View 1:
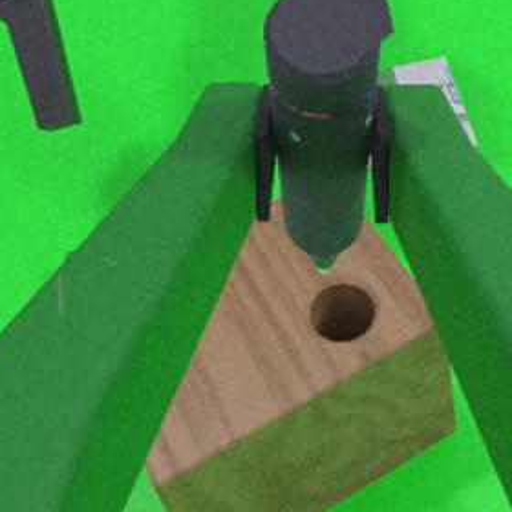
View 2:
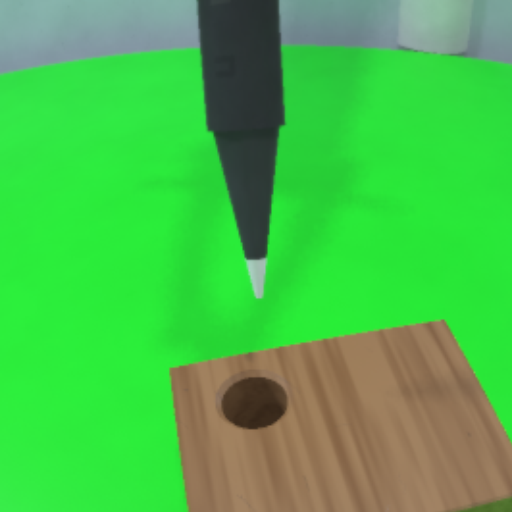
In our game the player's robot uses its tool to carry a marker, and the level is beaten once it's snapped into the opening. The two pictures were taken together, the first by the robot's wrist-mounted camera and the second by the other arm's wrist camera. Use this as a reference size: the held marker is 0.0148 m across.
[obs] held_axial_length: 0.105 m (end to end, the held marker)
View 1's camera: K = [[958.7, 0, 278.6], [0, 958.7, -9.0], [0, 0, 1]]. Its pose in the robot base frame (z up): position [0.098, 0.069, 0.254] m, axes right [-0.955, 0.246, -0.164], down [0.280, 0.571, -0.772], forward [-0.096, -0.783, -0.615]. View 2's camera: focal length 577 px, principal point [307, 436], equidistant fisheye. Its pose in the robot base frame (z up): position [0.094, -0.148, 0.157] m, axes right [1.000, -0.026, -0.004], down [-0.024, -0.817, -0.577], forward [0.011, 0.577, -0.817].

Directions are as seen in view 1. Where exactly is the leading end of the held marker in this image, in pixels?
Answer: [323, 271]

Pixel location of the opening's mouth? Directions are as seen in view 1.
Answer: [341, 309]

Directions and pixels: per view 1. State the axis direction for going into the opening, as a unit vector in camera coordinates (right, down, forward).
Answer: [0.16, 0.77, 0.61]

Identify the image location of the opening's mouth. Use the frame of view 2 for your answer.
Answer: [254, 398]

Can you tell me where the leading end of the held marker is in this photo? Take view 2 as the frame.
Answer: [259, 297]

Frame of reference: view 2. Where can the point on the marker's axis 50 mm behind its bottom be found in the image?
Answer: [241, 52]

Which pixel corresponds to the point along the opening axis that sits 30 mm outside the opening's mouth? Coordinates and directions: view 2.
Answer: [242, 301]

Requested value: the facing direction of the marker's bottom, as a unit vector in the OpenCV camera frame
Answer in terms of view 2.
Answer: [0.04, 0.82, 0.57]

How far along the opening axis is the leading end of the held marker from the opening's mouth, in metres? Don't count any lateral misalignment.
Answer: 0.025 m

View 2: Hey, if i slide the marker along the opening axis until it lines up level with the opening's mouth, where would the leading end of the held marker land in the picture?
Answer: [266, 377]

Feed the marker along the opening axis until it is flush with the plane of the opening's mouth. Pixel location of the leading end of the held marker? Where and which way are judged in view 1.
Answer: [338, 335]

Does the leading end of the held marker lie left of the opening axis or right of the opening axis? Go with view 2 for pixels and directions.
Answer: right

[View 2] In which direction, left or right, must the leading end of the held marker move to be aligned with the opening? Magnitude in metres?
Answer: left, 0.003 m

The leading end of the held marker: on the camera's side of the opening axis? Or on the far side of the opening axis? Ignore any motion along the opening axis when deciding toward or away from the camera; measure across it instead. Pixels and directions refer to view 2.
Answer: far side

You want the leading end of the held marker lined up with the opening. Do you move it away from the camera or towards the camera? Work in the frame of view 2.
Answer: towards

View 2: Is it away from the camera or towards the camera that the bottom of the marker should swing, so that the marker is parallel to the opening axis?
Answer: away

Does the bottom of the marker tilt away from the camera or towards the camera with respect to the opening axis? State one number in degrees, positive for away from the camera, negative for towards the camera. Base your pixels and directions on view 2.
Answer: -20.4

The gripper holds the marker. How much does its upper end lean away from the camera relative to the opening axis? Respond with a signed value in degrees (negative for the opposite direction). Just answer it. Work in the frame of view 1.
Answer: -20.0

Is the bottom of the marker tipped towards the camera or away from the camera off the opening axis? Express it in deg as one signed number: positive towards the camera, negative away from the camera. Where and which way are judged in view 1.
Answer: -20.0
